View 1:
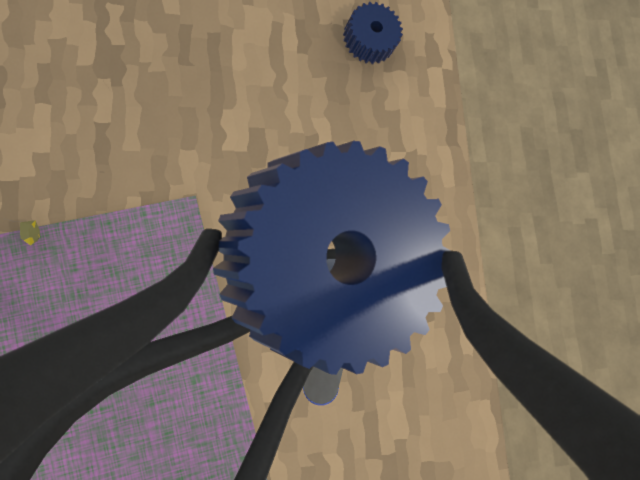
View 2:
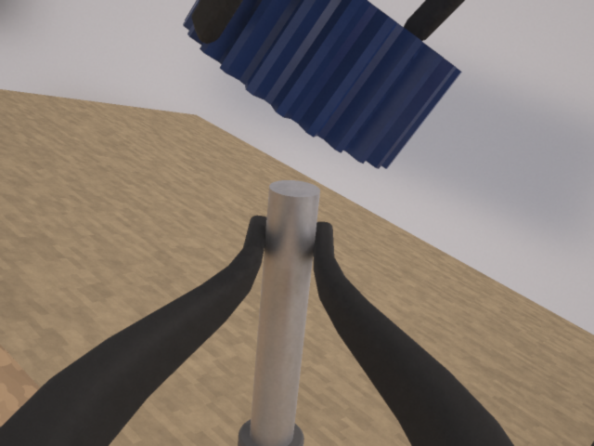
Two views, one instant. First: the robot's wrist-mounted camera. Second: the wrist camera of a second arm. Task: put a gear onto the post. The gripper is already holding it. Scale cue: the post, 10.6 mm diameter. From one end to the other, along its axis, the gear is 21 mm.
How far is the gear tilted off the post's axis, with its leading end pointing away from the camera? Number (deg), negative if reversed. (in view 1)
20

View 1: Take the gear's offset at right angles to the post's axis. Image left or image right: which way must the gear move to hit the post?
Image right

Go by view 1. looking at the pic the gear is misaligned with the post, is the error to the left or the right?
to the left

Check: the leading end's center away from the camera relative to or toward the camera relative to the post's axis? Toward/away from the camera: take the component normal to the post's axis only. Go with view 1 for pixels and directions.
toward

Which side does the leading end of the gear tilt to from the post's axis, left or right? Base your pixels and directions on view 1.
left

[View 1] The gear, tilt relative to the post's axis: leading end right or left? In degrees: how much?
left, 22°
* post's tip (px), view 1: (332, 278)
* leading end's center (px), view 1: (313, 255)
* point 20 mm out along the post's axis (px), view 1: (335, 250)
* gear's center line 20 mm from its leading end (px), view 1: (349, 257)
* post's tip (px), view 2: (294, 188)
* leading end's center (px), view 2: (290, 92)
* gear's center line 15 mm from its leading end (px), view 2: (337, 24)
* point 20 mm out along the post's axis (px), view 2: (304, 91)
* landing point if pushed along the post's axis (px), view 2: (281, 194)
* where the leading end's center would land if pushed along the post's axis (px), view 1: (312, 283)

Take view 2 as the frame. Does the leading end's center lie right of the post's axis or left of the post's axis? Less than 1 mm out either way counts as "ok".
left
